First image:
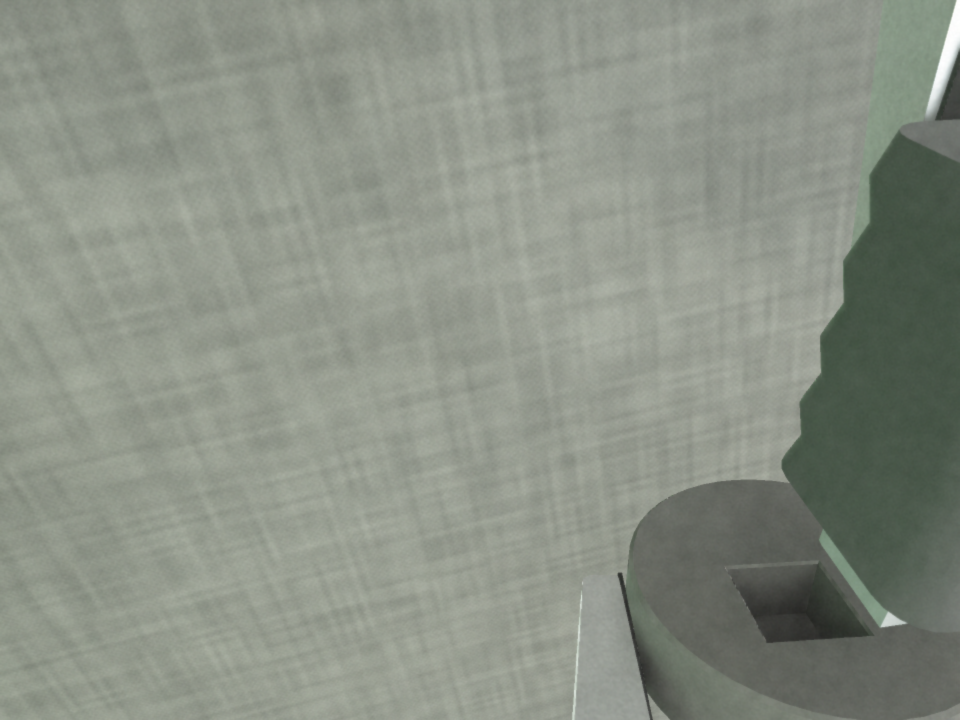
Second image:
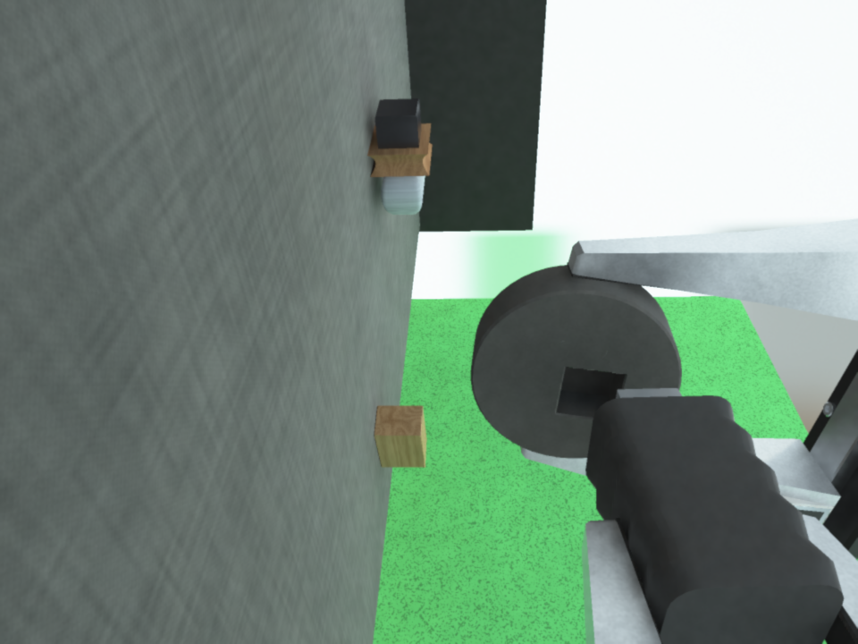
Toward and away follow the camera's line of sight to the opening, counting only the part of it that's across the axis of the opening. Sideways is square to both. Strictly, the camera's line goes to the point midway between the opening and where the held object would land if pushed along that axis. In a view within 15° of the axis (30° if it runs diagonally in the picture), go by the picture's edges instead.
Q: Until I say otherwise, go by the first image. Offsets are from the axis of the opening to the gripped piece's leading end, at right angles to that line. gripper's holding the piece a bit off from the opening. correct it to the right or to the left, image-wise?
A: to the left
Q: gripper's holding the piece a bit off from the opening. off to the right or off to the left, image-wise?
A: to the right
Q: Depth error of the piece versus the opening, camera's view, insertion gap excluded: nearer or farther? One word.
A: nearer
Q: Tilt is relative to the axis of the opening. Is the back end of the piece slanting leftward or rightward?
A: It slants rightward.
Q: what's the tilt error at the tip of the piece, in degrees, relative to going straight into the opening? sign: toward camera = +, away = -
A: -7.0°
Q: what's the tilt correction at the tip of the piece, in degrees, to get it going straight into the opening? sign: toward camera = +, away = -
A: +7.0°
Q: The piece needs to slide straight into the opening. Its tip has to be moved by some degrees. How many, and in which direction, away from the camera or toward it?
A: 7.0 degrees, toward the camera.
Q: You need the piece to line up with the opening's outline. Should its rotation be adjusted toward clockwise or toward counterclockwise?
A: It should be adjusted toward clockwise.
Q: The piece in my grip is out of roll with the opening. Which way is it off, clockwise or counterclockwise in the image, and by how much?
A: Counterclockwise, by 4.5°.
